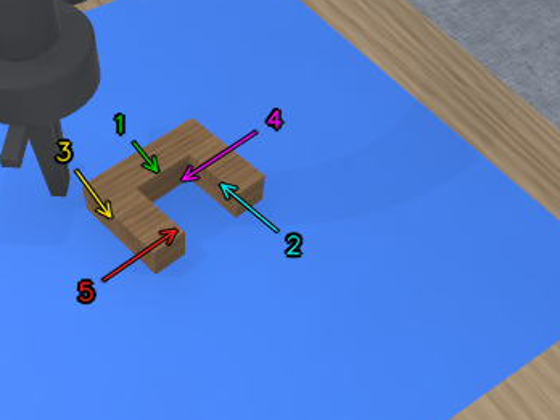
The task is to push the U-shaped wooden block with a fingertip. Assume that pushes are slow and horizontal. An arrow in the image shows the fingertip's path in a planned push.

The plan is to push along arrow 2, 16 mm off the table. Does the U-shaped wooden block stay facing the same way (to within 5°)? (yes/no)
no
